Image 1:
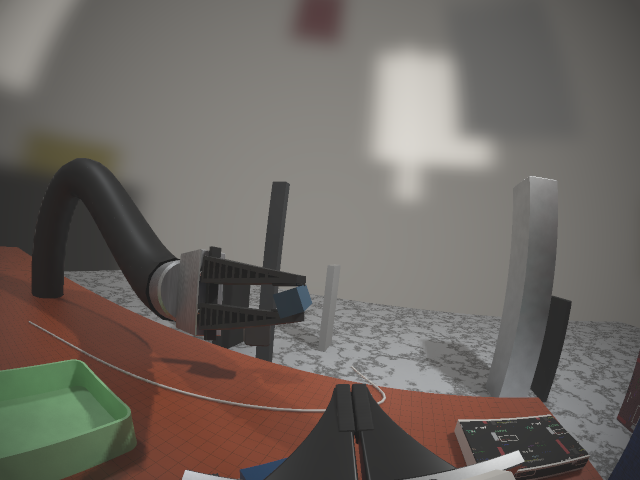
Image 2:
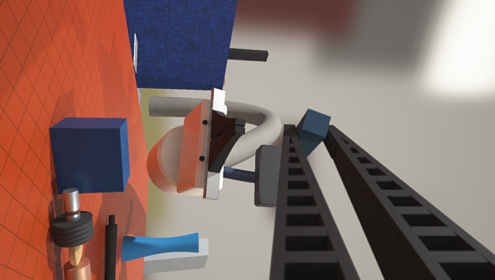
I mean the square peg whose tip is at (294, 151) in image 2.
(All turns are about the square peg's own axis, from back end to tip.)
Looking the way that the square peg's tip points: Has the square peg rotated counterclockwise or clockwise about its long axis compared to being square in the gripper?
clockwise

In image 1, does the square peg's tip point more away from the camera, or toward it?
toward

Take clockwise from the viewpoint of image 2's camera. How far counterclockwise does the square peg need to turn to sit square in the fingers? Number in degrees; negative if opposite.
20

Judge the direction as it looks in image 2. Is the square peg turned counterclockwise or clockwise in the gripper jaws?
clockwise

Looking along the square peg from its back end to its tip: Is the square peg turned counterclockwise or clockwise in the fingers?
clockwise
